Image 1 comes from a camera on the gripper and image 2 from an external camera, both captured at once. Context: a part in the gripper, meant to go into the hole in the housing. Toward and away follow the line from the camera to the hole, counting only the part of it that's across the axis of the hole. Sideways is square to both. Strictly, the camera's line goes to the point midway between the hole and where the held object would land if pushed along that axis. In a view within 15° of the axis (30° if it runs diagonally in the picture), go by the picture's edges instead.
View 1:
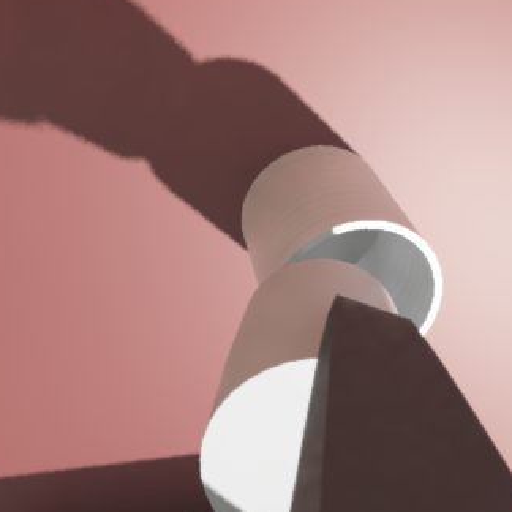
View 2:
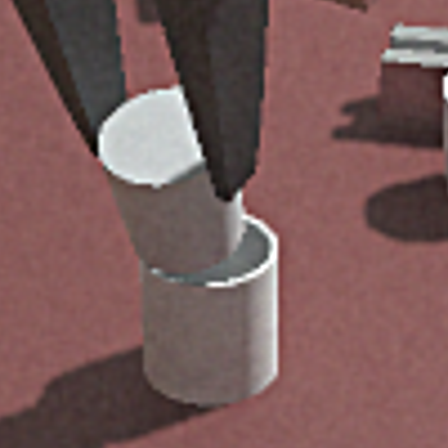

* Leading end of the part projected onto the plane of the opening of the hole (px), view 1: [308, 296]
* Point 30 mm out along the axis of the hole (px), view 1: [413, 416]
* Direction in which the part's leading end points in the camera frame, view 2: [0.15, 0.64, 0.75]
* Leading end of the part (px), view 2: [187, 233]
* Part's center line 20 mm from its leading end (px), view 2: [175, 172]
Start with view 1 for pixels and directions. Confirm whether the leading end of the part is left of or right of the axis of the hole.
Left
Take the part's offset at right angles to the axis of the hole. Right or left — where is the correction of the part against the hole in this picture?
Right
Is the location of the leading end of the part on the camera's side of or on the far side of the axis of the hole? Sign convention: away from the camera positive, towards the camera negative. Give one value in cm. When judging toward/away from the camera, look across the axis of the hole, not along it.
-0.58
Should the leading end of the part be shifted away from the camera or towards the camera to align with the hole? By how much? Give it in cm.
0.58 cm away
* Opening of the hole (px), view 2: [208, 247]
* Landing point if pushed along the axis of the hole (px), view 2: [188, 267]
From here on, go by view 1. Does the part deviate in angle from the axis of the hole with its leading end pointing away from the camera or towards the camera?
Away
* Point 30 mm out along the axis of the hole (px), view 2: [205, 141]
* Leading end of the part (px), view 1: [320, 329]
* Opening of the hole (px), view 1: [357, 301]
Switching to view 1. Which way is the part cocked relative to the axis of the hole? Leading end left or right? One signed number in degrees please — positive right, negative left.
+11
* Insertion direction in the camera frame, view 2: [0.03, 0.79, 0.61]
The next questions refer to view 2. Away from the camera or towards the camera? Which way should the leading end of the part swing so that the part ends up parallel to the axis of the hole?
Towards
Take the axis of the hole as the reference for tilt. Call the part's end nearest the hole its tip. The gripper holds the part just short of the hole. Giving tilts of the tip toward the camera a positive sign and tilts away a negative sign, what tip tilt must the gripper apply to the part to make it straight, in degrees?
+12°
